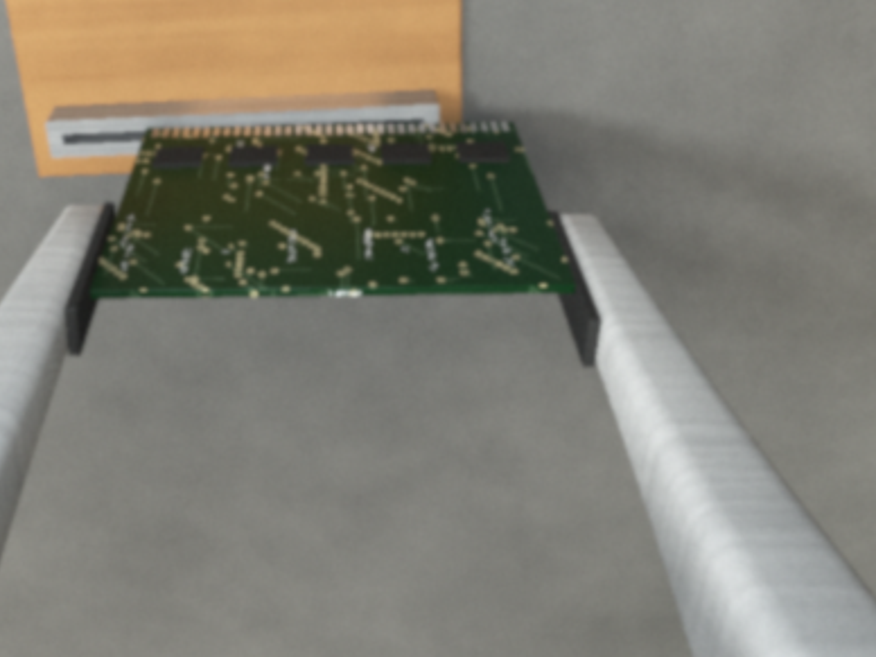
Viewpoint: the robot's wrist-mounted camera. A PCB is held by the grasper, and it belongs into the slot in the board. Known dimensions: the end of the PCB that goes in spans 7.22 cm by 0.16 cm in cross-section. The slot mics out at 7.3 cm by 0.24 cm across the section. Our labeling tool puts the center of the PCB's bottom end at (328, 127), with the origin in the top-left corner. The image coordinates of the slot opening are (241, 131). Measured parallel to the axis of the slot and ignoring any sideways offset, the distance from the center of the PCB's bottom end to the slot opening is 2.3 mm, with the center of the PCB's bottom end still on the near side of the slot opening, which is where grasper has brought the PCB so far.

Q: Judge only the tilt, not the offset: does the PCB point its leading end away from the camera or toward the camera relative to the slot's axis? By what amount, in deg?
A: 0.0°
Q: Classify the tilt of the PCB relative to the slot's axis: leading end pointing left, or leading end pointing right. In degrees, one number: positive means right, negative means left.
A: 0.0
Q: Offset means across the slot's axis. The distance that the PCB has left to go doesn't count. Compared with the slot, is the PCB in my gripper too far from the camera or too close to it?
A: It's too close to the camera.
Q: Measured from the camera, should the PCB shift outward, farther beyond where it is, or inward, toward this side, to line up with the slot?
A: Outward
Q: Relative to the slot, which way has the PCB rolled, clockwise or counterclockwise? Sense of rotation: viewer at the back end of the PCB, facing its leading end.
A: clockwise
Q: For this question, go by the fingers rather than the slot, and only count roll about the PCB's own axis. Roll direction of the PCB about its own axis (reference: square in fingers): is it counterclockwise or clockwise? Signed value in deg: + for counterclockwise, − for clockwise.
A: 2.2
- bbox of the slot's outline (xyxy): [65, 118, 420, 144]
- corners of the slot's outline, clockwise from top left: (65, 134), (420, 118), (420, 129), (67, 144)
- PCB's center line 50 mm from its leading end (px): (330, 284)
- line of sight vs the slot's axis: 28.5°
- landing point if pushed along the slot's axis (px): (328, 122)
